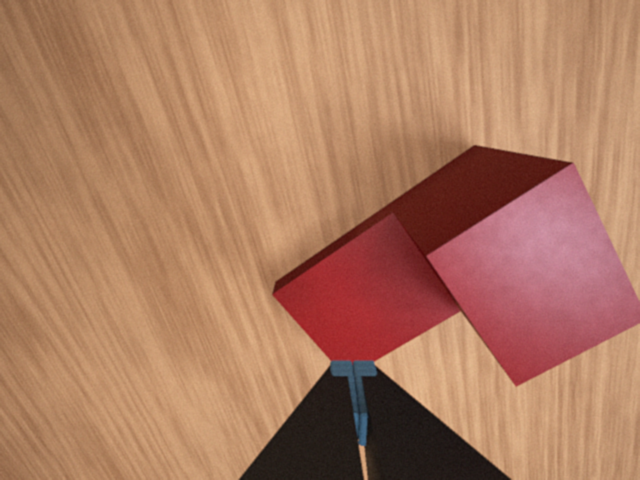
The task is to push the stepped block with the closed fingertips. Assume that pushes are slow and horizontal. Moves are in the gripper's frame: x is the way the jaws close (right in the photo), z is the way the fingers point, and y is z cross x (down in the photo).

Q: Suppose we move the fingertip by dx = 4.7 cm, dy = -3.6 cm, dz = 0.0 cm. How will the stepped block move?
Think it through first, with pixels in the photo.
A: The push goes from (351, 374) to (523, 271).
In the photo, it goes mostly right.
The center of mass is at (455, 264). Projected to the push's height, it's at (486, 296).
The push's line passes through the center of mass.
Pushing right, through the center of mass, slides it with almost no turn.
Answer: It slides along with almost no turn.
